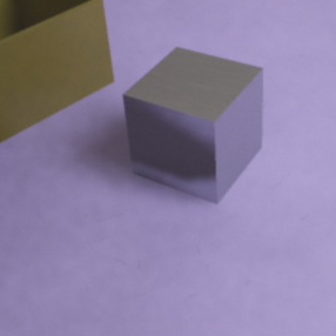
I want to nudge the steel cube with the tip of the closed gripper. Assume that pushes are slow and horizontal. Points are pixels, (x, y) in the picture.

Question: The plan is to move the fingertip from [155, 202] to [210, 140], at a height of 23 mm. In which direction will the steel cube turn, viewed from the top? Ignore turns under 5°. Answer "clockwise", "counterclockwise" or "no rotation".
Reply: counterclockwise
